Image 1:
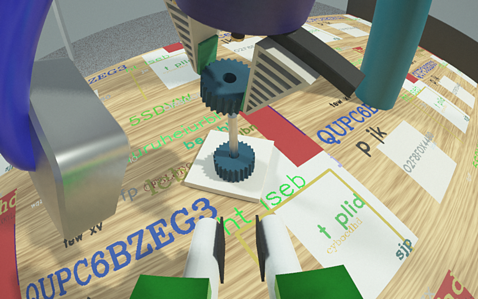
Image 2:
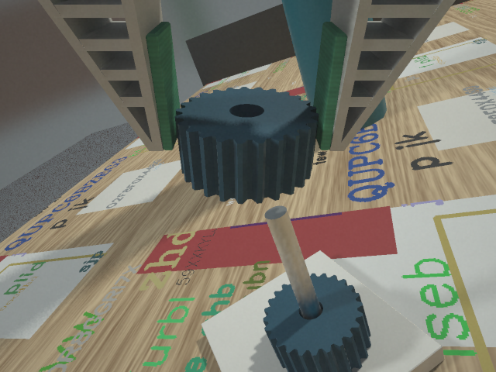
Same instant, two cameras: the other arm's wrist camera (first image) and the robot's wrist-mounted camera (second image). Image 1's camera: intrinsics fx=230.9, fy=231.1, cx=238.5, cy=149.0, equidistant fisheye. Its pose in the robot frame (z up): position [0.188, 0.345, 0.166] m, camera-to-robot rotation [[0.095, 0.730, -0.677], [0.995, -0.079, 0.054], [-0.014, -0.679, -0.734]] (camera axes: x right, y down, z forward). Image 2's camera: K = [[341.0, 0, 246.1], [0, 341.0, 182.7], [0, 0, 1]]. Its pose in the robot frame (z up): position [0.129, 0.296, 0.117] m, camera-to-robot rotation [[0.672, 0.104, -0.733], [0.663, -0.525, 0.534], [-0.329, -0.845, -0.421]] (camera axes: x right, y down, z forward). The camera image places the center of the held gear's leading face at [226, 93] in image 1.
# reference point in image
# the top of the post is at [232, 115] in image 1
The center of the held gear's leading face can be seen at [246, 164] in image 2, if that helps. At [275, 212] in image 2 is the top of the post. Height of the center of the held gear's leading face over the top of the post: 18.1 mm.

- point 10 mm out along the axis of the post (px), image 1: [231, 103]
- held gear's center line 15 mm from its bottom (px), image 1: [229, 78]
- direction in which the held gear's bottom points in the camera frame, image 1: [-0.15, 0.41, 0.90]
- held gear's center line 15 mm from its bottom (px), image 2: [246, 112]
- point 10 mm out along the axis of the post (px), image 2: [265, 184]
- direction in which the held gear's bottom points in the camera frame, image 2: [0.00, 0.82, 0.57]
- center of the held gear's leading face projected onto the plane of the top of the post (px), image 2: [266, 217]
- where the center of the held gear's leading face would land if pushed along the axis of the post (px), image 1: [228, 114]
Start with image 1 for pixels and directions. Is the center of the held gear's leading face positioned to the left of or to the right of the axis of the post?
left
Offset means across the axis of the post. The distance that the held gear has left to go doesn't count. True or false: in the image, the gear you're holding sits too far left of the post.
True
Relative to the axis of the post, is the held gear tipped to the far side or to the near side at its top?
near side
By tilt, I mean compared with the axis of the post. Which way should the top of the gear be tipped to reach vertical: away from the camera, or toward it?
away
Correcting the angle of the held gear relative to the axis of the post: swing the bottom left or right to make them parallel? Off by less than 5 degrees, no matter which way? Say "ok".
right
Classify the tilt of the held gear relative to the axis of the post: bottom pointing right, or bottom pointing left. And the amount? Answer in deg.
left, 8 degrees
